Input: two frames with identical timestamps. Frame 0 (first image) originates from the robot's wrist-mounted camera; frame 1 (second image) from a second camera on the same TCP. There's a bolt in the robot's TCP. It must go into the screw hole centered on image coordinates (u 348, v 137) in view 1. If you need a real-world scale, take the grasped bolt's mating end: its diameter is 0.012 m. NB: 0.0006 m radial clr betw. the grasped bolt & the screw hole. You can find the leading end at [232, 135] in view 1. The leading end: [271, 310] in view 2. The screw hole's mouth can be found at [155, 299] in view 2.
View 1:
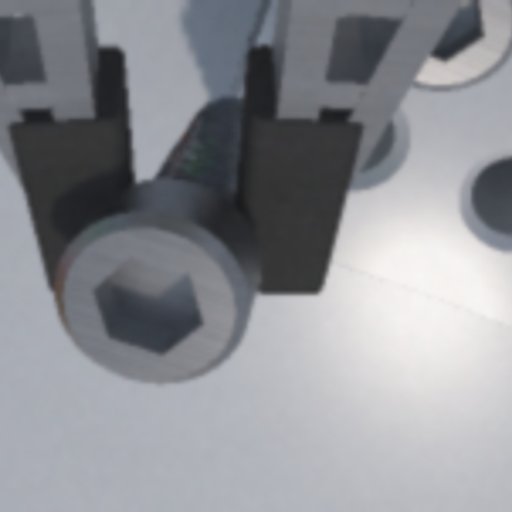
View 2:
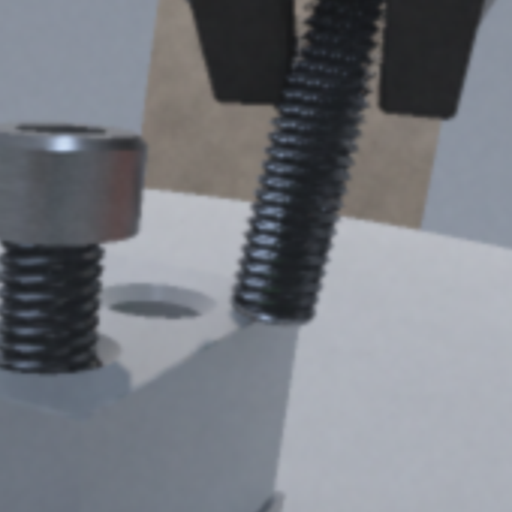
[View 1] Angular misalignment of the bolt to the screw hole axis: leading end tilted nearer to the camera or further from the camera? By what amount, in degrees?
further, 3°

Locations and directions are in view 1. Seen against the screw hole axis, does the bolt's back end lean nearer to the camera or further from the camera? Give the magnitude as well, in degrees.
nearer, 3°

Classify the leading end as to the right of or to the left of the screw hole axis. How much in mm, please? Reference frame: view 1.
left, 16 mm

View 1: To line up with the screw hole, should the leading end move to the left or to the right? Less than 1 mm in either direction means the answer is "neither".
right

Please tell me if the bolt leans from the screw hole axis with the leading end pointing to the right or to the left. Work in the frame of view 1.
right
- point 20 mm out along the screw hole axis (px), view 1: [354, 192]
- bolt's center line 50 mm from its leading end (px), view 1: [161, 277]
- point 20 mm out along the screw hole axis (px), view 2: [171, 154]
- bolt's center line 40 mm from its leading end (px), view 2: [344, 18]
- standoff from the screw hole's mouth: 1 mm
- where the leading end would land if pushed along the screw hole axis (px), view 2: [270, 315]
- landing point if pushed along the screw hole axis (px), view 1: [232, 133]

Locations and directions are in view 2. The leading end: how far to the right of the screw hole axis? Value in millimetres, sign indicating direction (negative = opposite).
+16

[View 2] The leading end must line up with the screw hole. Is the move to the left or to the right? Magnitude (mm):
left, 16 mm
